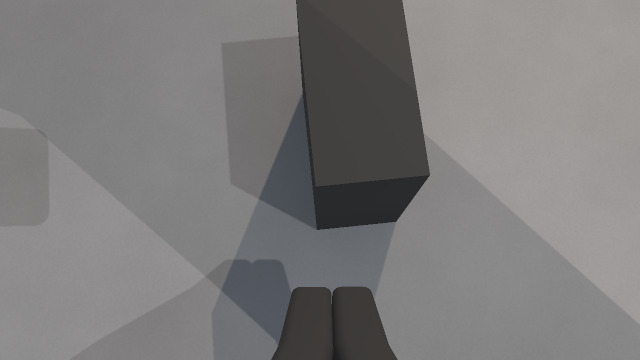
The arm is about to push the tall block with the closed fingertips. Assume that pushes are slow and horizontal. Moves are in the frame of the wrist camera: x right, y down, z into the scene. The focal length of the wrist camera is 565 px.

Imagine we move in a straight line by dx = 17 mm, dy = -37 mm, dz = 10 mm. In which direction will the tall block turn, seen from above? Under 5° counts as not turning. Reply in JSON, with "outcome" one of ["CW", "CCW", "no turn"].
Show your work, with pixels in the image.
The push goes from (331, 323) to (396, 173).
In the image, it goes mostly up.
The center of mass is at (352, 125). Projected to the push's height, it's at (356, 103).
The push's line passes right of the center of mass.
Pushing up, right of the center of mass, turns it counterclockwise.
Answer: {"outcome": "CCW"}
